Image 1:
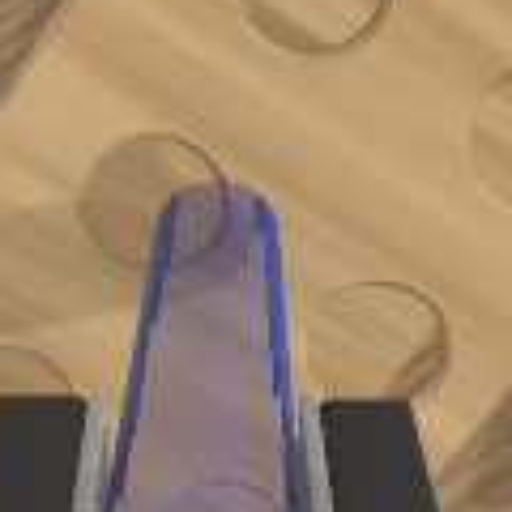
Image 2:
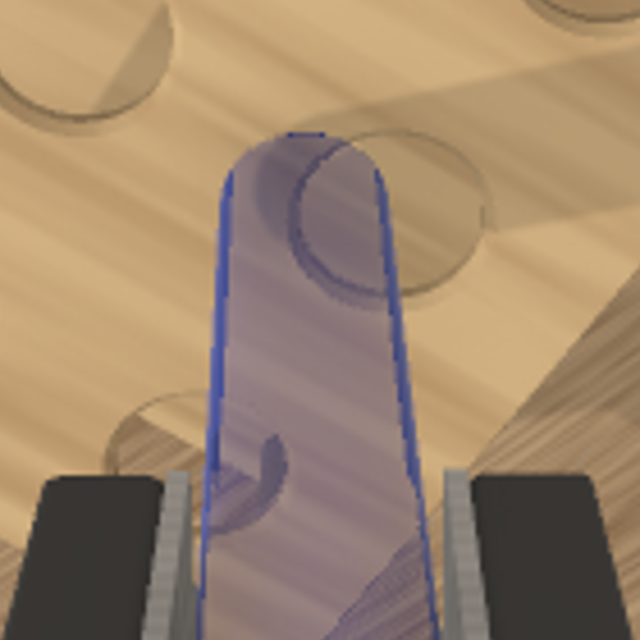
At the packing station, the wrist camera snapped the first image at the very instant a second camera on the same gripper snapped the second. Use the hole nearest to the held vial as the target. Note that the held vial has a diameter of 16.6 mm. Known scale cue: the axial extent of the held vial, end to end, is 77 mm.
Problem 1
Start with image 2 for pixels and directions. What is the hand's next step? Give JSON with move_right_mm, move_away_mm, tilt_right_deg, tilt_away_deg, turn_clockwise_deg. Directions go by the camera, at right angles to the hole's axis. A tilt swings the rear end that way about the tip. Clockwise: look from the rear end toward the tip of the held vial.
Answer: {"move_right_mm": 8.6, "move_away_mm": 3.4, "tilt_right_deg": -2, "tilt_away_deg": 0, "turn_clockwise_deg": 0}

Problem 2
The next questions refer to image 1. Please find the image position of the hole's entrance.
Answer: (151, 208)

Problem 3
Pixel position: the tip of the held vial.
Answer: (216, 236)

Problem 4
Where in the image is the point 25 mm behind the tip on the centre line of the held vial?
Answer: (212, 312)

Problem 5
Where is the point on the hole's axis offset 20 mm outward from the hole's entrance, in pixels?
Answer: (145, 264)

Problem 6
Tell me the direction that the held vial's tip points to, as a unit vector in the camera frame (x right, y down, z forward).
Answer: [0.04, -0.27, 0.96]

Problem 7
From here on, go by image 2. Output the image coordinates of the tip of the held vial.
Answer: (304, 202)

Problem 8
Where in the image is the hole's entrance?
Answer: (391, 223)

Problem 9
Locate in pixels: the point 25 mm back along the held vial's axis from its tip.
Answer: (308, 340)

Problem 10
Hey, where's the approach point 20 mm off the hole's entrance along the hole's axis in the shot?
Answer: (398, 330)

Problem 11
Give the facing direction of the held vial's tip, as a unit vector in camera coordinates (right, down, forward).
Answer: [-0.01, -0.44, 0.90]

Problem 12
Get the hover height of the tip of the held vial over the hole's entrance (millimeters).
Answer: 1.6

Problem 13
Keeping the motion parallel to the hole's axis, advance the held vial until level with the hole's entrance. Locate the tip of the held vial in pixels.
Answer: (304, 195)

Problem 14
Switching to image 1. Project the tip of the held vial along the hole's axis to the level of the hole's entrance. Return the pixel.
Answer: (216, 232)

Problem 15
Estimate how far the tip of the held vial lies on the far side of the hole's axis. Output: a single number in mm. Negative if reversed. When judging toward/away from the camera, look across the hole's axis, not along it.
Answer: +3.0

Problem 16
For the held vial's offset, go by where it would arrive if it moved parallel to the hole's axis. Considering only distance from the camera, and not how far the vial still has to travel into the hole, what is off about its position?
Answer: It is too far from the camera
